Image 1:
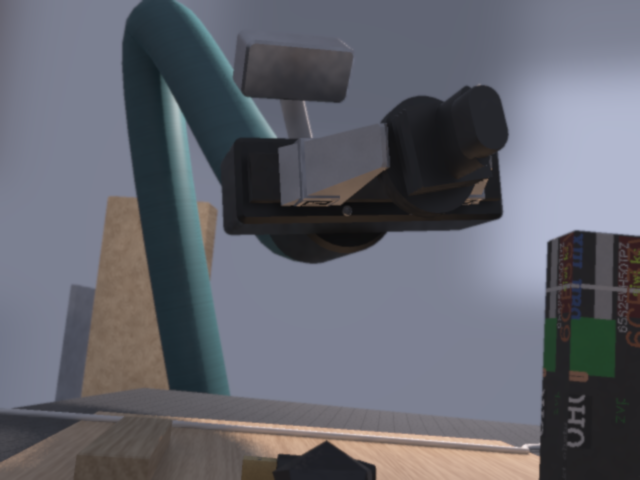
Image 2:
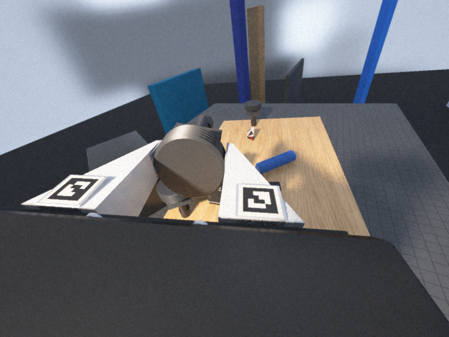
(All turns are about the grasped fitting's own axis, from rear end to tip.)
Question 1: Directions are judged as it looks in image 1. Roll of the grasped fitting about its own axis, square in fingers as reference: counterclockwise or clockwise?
Counterclockwise

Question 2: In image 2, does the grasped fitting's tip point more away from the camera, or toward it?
Away
